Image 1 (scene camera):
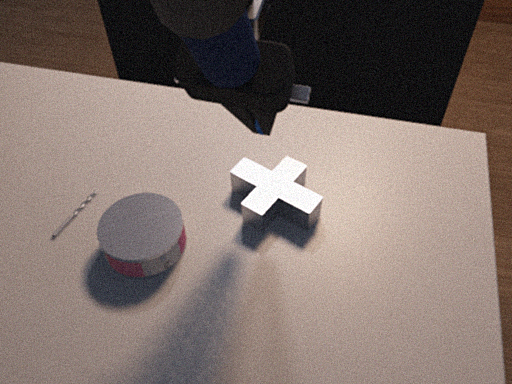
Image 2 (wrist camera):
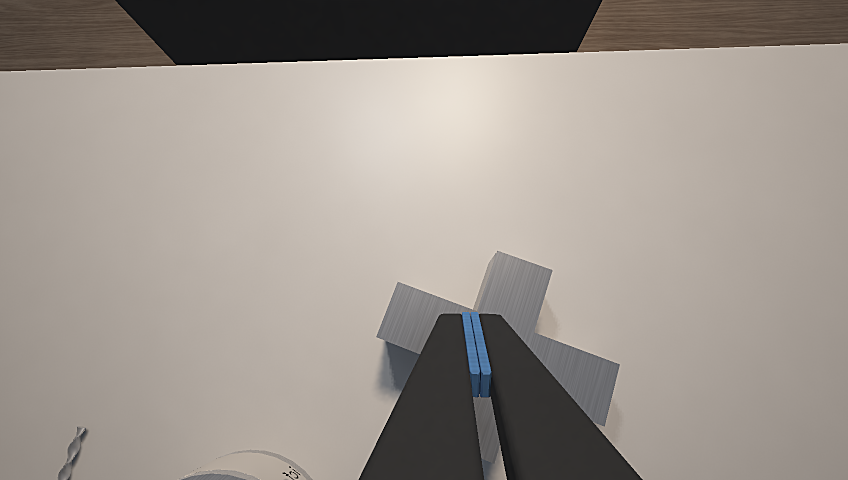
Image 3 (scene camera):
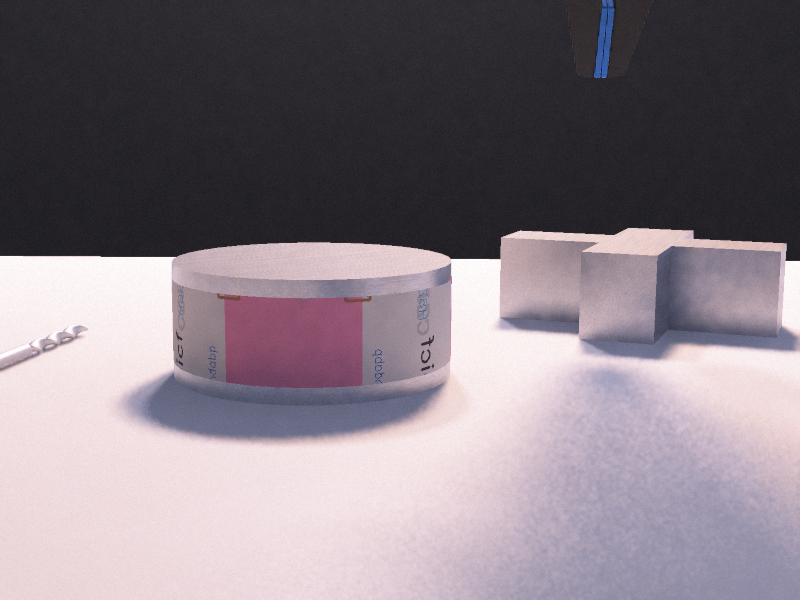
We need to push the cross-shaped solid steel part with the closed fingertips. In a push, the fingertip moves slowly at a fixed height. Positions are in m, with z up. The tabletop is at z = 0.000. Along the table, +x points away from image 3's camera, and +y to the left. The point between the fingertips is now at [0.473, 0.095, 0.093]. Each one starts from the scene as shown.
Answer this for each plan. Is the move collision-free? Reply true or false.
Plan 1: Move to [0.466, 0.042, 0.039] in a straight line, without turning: true
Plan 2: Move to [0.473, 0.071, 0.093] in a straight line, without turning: true
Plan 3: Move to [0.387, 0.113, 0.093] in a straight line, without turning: true
